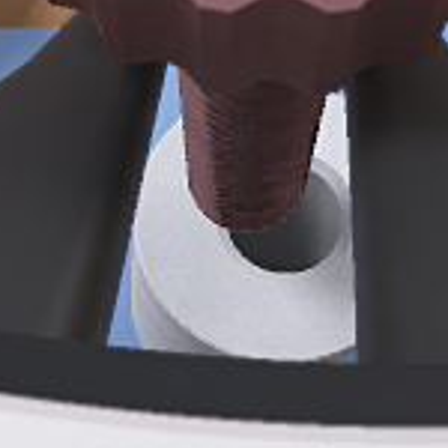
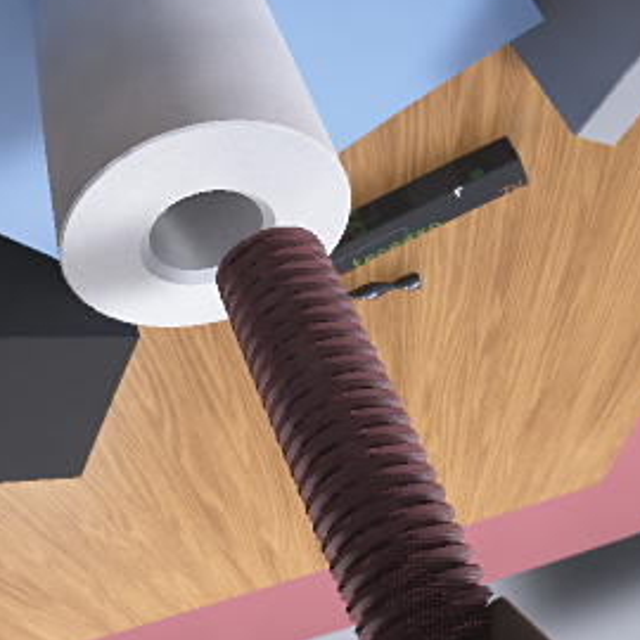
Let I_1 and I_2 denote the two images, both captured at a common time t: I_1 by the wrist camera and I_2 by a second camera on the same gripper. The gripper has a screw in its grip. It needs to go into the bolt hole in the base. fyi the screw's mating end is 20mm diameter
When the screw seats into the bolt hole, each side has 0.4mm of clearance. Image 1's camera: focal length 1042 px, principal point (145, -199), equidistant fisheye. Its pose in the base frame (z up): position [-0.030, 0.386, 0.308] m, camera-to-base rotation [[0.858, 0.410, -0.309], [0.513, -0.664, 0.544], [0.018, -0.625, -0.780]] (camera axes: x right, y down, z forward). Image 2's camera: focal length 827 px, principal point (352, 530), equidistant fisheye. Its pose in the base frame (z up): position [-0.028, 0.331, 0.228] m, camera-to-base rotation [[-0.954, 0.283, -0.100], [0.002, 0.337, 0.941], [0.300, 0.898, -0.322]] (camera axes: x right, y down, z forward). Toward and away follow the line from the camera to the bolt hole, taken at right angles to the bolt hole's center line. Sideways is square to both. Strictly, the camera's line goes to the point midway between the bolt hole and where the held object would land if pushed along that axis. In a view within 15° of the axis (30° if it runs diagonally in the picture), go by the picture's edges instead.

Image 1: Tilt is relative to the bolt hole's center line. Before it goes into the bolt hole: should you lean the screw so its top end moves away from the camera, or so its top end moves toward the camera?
away
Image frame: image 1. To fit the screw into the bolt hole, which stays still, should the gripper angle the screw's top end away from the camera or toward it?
Angle the top end 2 degrees away from the camera.
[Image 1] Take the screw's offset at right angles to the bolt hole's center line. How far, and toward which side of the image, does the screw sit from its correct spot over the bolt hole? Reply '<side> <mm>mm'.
left 8.7mm
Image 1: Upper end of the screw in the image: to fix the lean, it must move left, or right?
right
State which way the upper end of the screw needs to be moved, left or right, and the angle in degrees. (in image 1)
Right, 4 degrees
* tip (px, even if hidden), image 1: (247, 178)
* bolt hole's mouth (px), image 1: (286, 214)
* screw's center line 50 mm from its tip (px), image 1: (256, 56)
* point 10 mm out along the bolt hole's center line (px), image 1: (294, 198)
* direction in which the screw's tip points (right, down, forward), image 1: [0.06, 0.62, 0.78]
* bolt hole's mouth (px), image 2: (208, 239)
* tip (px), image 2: (269, 265)
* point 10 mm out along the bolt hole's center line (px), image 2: (220, 282)
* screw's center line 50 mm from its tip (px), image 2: (381, 517)
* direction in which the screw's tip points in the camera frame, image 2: [-0.36, -0.86, 0.36]
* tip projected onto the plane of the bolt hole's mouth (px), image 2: (255, 224)
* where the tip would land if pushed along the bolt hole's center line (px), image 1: (241, 196)
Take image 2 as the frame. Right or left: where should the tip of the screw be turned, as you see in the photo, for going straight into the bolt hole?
right
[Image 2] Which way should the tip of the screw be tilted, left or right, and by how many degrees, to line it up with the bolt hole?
Right, 4 degrees
